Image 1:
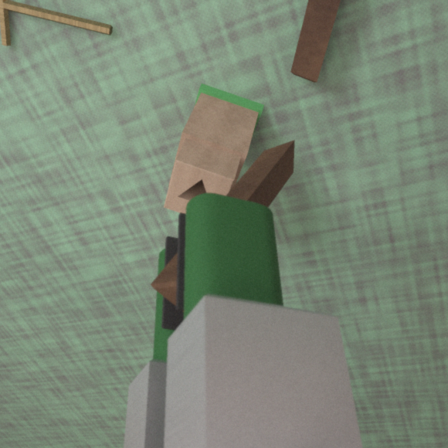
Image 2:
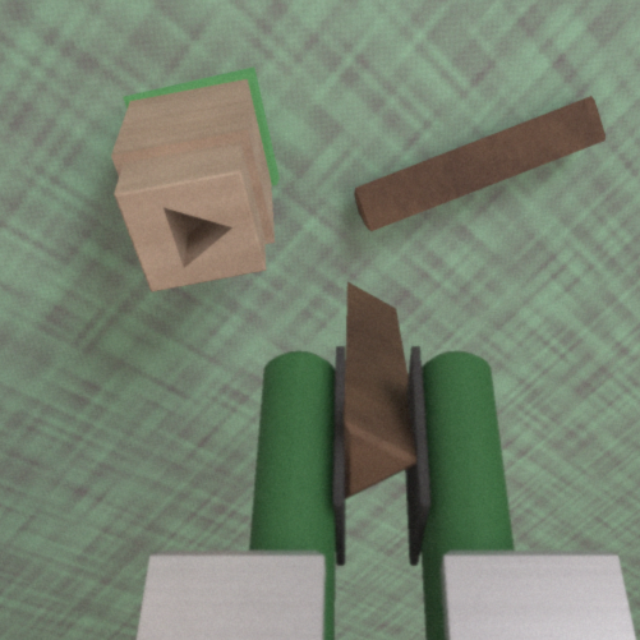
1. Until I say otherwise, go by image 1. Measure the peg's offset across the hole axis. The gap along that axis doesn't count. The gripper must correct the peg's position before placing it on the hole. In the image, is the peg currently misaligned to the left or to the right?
To the right
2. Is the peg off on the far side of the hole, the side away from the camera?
No
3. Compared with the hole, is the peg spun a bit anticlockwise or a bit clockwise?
clockwise
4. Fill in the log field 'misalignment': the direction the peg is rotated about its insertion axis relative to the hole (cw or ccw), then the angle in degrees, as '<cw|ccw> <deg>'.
cw 9
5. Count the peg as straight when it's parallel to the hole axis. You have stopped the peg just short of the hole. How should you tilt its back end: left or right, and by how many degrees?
Right, 17°
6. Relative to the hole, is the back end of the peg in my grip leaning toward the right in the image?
No
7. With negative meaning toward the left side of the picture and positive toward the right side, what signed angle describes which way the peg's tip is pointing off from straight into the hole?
+17°
